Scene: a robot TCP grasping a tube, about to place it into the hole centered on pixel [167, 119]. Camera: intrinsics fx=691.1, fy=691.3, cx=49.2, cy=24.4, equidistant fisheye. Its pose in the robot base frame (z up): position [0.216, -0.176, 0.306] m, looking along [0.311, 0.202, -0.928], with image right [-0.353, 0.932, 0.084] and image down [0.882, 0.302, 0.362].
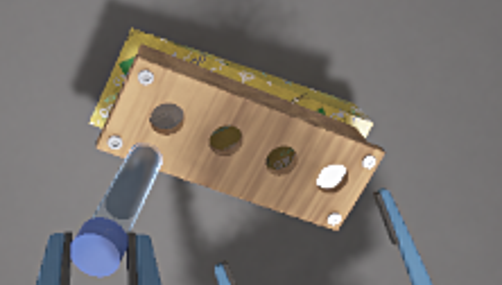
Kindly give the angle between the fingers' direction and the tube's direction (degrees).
16.2

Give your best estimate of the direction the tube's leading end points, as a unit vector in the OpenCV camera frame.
[0.35, -0.29, 0.89]

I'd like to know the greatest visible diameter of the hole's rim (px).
36

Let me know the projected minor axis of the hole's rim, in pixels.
32

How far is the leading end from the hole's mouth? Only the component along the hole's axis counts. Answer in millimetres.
38.5 mm

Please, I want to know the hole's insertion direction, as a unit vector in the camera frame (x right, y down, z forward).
[0.07, -0.31, 0.95]

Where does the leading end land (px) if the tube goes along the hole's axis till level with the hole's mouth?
[140, 104]

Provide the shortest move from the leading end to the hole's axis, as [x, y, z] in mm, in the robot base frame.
[1.6, 11.3, 1.9]

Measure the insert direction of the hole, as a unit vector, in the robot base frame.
[0.00, 0.17, -0.99]

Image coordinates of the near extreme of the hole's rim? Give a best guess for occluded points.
[165, 103]

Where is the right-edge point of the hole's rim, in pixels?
[185, 116]

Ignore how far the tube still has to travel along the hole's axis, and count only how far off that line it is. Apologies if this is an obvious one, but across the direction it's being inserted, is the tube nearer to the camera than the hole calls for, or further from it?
nearer

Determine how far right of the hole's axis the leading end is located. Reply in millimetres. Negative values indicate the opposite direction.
-8.9

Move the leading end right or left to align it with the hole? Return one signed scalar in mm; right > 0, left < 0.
8.9

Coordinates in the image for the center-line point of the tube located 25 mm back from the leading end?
[125, 196]

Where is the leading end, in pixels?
[146, 156]

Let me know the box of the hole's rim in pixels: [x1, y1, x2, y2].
[149, 103, 185, 135]
